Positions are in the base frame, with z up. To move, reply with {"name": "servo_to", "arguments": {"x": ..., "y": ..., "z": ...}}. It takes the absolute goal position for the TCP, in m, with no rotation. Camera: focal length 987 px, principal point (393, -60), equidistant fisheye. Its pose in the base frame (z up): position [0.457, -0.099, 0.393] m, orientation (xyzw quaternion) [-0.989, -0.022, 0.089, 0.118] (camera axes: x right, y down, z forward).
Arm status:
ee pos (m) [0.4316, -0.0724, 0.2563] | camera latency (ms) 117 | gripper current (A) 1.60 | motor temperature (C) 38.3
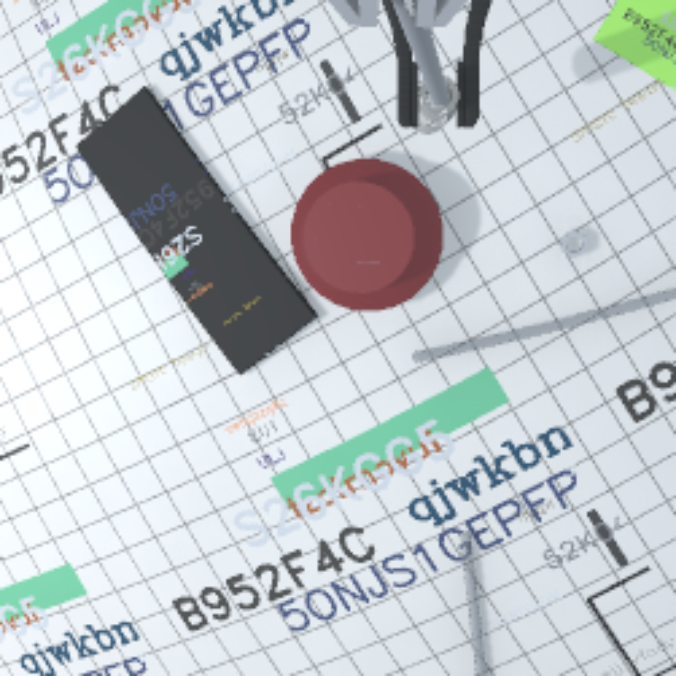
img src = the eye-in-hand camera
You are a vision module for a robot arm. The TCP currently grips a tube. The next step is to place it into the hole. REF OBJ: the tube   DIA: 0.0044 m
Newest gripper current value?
1.60 A

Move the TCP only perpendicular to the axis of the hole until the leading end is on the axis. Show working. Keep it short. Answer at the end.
Now at [0.4316, -0.0724, 0.2563]
Move by [0.0000, 0.0017, 0.0000]
x: 0.4316 + 0.0000 = 0.4316
y: -0.0724 + 0.0017 = -0.0707
z: 0.2563 + 0.0000 = 0.2563
Answer: {"name": "servo_to", "arguments": {"x": 0.4316, "y": -0.0707, "z": 0.2563}}
